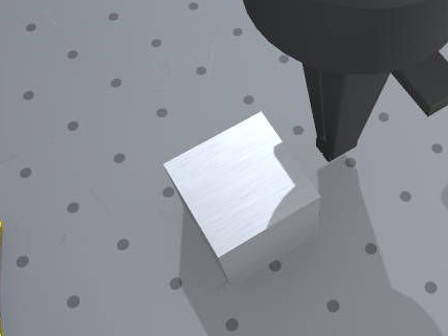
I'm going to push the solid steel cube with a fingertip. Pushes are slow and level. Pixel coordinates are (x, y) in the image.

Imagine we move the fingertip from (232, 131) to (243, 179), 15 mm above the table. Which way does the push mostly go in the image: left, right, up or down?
down

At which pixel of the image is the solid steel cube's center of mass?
(245, 201)

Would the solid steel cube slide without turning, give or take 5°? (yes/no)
yes
